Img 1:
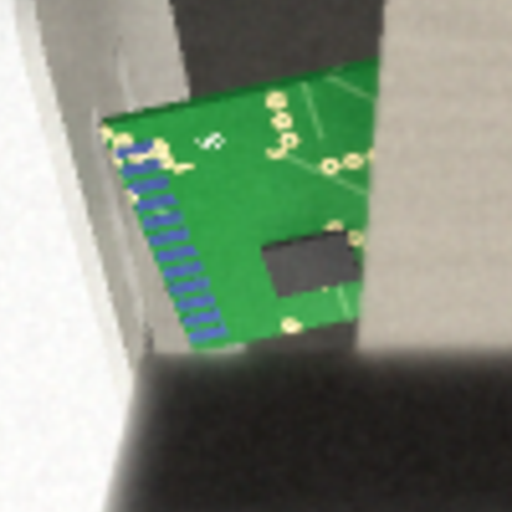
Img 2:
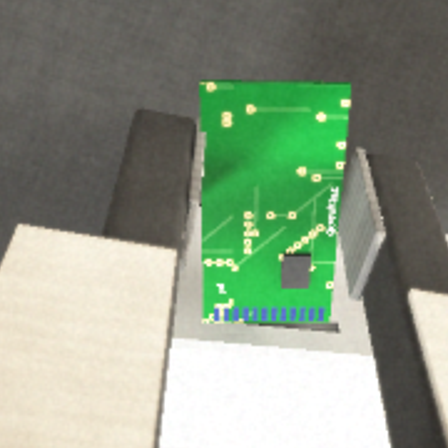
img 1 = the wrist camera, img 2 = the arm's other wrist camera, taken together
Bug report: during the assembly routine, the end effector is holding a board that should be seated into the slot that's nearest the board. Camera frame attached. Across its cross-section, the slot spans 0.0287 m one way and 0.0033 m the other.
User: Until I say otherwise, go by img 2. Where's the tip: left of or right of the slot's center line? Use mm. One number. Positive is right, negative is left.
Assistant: -2.0

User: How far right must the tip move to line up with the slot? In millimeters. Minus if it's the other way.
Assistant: 2.0

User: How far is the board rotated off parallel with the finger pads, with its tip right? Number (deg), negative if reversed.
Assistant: 12

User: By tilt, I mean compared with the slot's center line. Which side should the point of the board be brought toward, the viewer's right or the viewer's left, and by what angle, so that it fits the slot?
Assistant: The viewer's left, 8°

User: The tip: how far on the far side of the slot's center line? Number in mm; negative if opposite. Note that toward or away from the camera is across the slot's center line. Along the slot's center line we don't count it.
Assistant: -4.0

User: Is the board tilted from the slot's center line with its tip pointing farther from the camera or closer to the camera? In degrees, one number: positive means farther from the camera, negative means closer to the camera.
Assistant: -1
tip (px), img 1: (149, 241)
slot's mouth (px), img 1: (123, 244)
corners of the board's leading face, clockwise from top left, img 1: (101, 118), (194, 342), (193, 353), (99, 127)
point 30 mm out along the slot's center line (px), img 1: (433, 216)
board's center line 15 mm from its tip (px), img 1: (305, 206)
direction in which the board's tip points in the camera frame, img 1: [-0.98, 0.22, 0.03]
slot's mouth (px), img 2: (275, 321)
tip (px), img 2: (266, 319)
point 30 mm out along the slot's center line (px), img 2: (299, 211)
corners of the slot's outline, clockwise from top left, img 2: (211, 310), (338, 322), (339, 333), (210, 320)
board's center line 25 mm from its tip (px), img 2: (270, 222)
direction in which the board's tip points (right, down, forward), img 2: [-0.03, 0.88, 0.48]
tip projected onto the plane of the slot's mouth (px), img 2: (264, 332)
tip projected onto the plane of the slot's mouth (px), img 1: (111, 244)
